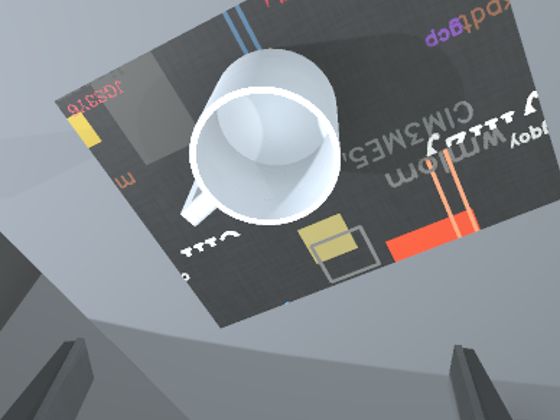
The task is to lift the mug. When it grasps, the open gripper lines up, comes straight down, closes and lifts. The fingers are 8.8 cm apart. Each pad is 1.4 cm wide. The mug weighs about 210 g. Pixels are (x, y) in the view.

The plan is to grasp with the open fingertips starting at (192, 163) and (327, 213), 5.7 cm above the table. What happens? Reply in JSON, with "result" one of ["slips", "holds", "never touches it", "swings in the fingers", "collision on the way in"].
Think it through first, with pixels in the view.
Way in: clear.
The fingers overlap it by 2.2 cm from their tips.
Width at the pads: 6.6 cm
Once gripped, the pads press on it head-on.
Weight: about 210 g
Center of mass: (264, 135), 2.5 cm horizontally from the middle of where it's gripped
The pads can hold that.
Answer: {"result": "holds"}
